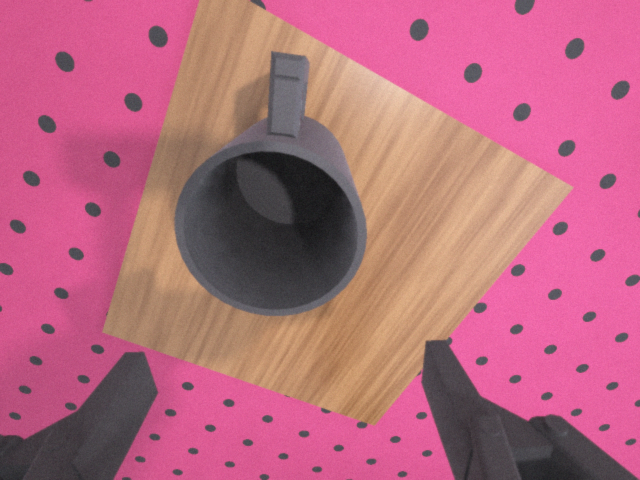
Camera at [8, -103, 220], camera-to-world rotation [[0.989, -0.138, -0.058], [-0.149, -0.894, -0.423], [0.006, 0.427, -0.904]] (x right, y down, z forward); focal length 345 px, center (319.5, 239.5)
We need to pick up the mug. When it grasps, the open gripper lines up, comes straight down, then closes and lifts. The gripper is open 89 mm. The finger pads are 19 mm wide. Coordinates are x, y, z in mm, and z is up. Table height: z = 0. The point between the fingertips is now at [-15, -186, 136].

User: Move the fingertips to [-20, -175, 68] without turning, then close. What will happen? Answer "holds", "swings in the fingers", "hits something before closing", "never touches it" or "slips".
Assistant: holds

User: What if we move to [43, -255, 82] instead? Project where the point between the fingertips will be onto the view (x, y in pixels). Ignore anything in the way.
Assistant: [423, 372]

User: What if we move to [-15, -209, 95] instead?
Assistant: [303, 337]
